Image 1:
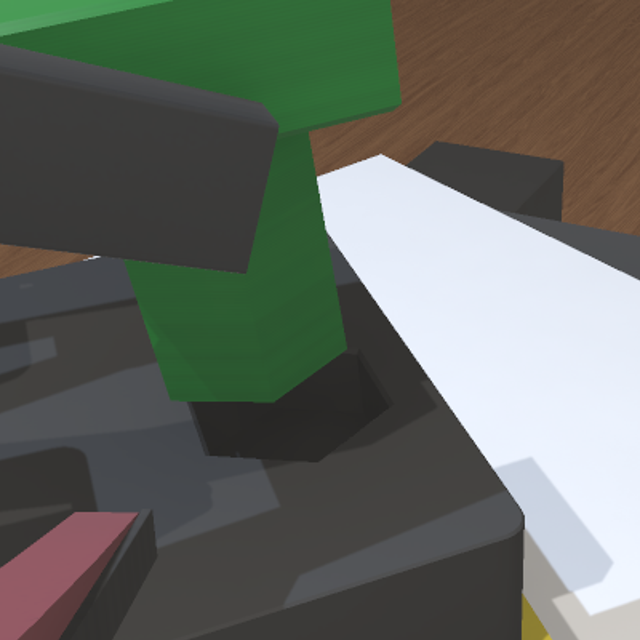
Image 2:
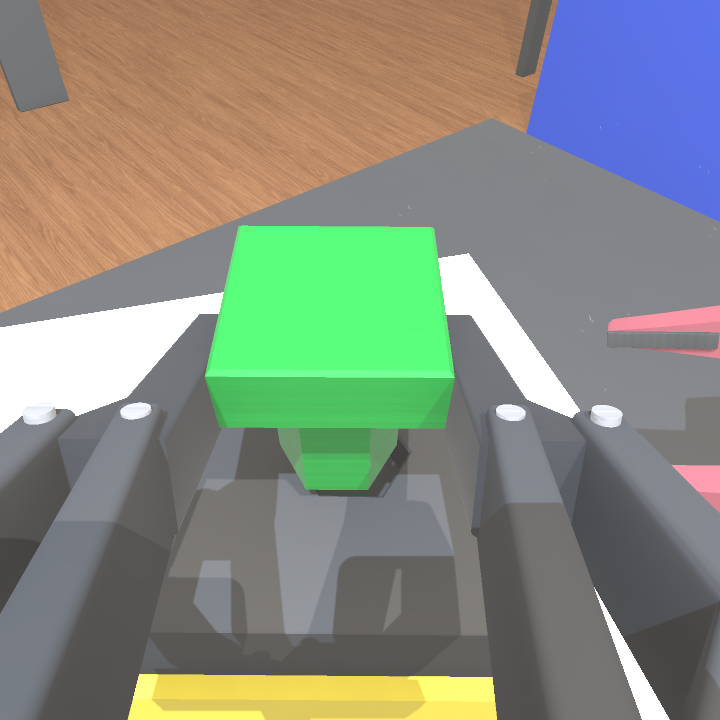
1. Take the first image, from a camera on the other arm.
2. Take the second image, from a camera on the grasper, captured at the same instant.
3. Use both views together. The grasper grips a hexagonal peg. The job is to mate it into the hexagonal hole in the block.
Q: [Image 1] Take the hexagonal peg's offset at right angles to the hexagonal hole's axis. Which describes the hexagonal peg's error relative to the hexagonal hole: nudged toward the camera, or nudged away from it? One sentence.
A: It's nudged away from the camera.
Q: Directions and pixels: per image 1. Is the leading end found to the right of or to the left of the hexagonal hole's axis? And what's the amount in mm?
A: Left, 4.9 mm
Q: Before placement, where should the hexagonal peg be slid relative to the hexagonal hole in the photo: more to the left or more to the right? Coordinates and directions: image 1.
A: It should be slid more to the right.
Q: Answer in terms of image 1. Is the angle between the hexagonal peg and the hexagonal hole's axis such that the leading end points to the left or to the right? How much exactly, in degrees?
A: Right, 3 degrees
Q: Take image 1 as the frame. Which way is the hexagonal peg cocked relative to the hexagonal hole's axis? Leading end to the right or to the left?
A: Right
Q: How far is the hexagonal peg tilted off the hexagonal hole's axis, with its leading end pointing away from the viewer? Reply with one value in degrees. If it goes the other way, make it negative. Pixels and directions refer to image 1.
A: -1
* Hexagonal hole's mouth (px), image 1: [287, 398]
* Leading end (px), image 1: [248, 349]
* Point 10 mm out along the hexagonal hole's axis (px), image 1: [278, 350]
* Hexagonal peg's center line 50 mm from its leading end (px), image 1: [168, 37]
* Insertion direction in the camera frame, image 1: [0.05, 0.75, 0.66]
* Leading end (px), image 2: [338, 444]
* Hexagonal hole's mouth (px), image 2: [351, 450]
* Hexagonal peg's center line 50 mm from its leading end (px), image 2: [334, 324]
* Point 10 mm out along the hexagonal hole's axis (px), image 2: [352, 431]
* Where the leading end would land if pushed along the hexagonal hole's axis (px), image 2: [338, 462]
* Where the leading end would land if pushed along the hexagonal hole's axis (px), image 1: [257, 392]
